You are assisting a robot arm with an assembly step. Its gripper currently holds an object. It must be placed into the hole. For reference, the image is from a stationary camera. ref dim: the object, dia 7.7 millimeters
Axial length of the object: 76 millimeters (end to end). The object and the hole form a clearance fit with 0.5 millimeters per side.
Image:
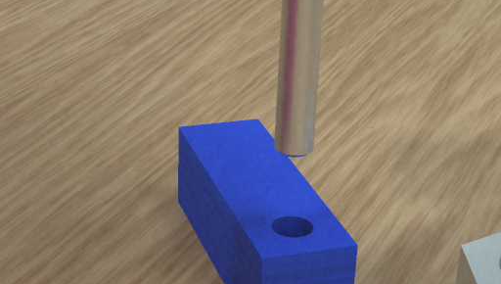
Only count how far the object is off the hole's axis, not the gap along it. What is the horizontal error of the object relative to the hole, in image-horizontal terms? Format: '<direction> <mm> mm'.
left 0.7 mm
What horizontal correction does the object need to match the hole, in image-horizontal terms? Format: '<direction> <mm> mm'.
right 0.7 mm
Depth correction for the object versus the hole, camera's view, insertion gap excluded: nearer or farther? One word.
farther
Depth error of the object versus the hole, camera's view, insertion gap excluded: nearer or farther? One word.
nearer
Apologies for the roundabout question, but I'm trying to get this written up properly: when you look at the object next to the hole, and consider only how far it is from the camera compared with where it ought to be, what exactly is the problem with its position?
It's too close to the camera
